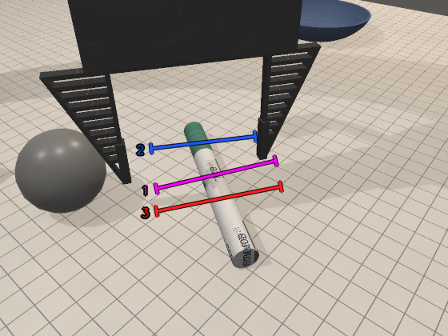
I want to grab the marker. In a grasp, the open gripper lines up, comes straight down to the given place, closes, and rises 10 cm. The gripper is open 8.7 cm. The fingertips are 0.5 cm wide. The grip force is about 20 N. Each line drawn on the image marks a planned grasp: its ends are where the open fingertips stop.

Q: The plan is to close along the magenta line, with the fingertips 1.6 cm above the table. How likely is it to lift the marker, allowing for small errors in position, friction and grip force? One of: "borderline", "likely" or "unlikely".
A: unlikely
